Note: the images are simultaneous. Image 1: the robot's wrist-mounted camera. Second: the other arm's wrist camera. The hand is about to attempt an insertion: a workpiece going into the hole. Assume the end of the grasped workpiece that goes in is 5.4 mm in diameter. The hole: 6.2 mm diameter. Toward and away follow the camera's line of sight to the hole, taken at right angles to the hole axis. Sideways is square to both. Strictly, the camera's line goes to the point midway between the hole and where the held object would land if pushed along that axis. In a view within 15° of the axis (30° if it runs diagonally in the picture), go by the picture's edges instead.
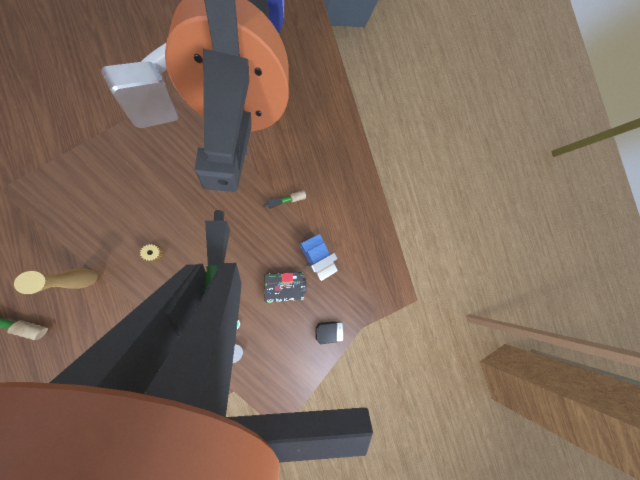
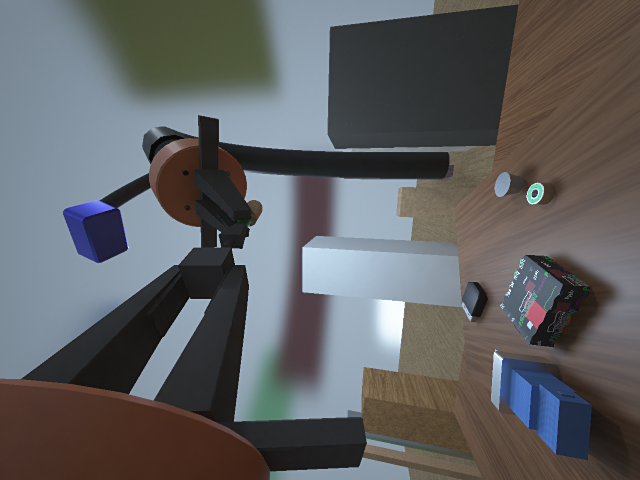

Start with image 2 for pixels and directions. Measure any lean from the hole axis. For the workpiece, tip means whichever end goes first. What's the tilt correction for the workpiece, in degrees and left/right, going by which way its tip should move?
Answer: 2° right
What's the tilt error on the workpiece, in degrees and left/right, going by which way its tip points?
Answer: 2° left
